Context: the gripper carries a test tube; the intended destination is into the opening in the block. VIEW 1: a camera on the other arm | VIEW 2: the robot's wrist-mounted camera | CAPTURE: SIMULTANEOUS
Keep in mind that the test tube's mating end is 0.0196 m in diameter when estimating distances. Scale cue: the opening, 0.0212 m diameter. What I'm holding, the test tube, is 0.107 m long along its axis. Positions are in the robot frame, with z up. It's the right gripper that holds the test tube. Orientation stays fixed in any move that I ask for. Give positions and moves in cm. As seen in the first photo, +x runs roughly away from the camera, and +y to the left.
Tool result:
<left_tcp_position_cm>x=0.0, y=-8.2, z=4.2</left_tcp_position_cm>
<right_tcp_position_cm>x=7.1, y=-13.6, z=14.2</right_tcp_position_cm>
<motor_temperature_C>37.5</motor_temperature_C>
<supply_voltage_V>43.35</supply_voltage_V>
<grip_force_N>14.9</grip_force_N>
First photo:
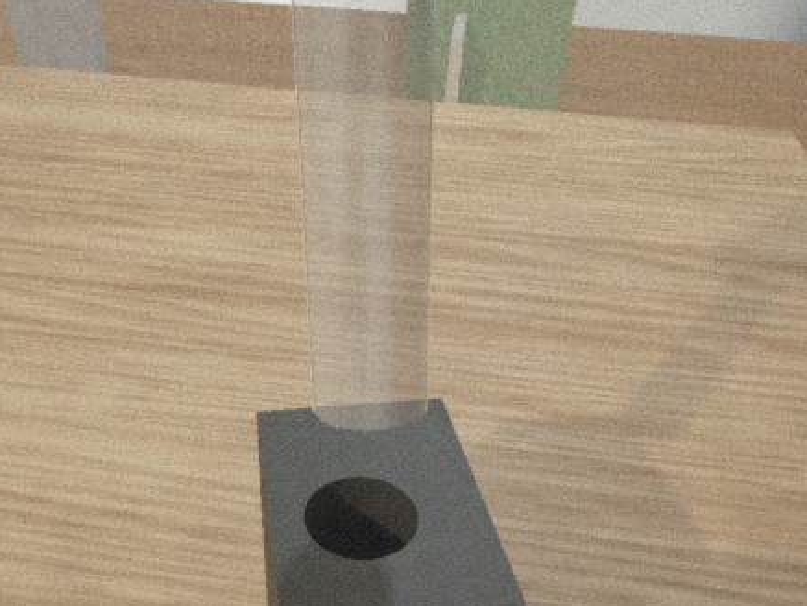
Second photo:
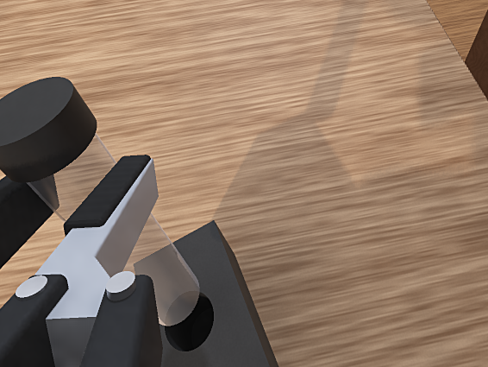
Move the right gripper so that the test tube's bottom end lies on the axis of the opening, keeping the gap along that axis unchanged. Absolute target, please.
x=6.6, y=-13.5, z=14.2
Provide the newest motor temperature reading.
37.5 C
